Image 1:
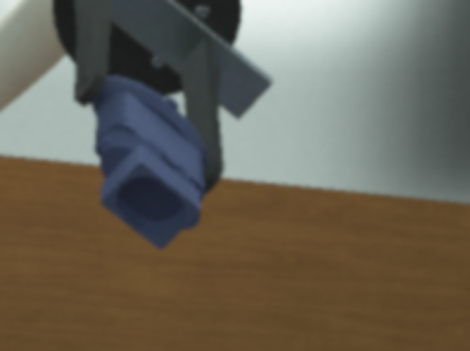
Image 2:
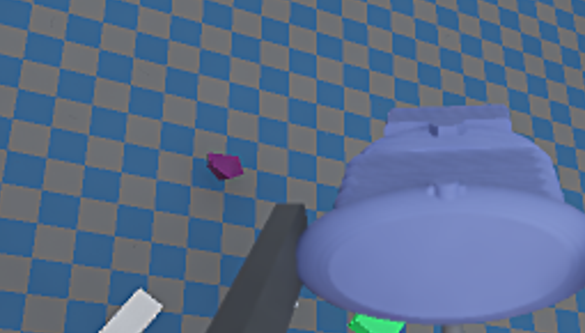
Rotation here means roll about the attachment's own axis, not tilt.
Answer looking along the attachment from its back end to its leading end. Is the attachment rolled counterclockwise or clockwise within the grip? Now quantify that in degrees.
2 degrees counterclockwise
